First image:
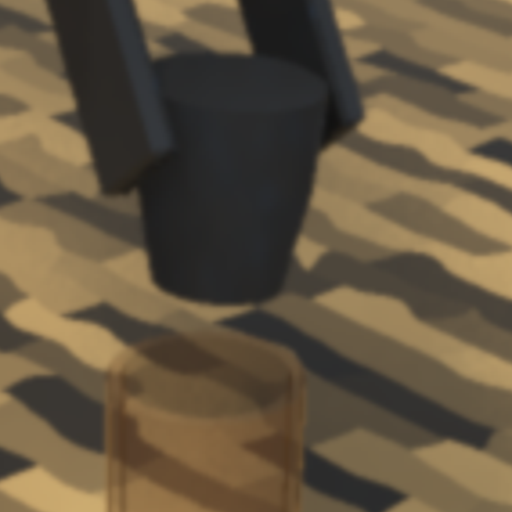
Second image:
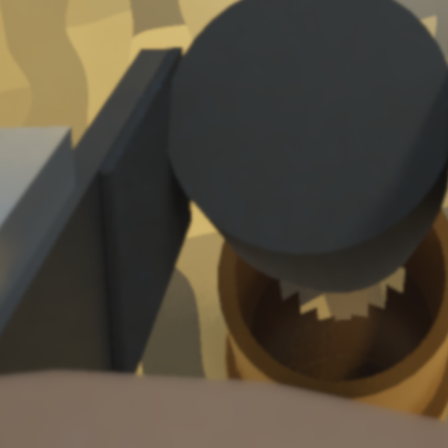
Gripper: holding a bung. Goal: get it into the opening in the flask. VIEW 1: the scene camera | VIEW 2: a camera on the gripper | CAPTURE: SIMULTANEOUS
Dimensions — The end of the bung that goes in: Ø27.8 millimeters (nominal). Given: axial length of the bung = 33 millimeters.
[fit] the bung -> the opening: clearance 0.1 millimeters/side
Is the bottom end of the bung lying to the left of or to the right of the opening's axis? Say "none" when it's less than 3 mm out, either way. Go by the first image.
none

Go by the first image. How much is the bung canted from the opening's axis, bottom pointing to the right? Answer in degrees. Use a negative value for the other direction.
-3

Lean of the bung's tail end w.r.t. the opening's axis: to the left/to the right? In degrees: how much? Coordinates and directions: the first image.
3 degrees right

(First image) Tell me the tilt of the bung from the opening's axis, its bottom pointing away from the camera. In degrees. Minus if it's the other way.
-4

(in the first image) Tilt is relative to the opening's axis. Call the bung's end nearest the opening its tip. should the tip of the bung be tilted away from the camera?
yes

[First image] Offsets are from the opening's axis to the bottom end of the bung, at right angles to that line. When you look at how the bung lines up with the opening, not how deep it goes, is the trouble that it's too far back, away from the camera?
No

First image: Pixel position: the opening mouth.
[206, 376]

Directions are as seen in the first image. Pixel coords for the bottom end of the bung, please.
[216, 280]

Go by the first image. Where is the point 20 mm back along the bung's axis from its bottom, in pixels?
[226, 160]

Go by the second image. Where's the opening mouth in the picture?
[340, 273]

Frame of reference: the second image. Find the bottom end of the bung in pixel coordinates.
[339, 206]

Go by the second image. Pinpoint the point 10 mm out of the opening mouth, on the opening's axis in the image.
[339, 250]

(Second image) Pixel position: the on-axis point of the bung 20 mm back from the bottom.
[323, 151]

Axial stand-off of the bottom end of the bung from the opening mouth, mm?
19 mm

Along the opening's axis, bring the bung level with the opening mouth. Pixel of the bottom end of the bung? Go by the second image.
[340, 252]

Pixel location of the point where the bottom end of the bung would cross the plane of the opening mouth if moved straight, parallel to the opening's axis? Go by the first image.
[214, 383]
